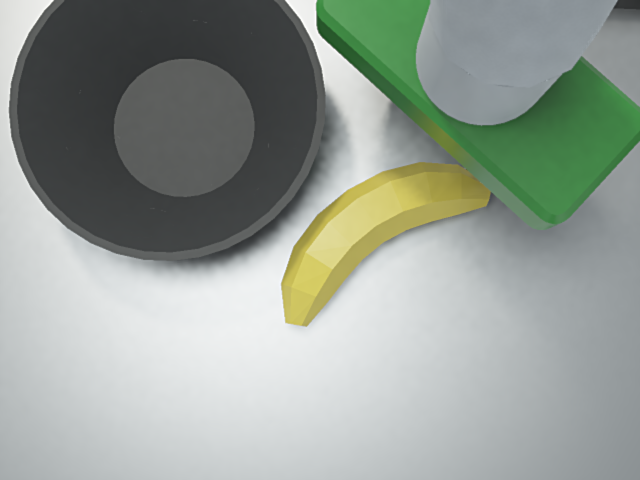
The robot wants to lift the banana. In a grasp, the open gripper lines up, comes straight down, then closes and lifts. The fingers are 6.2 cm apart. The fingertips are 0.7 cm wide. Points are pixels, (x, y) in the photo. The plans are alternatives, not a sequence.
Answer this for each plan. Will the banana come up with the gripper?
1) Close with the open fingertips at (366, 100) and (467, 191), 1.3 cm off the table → No.
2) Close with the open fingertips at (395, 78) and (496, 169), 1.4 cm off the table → No.
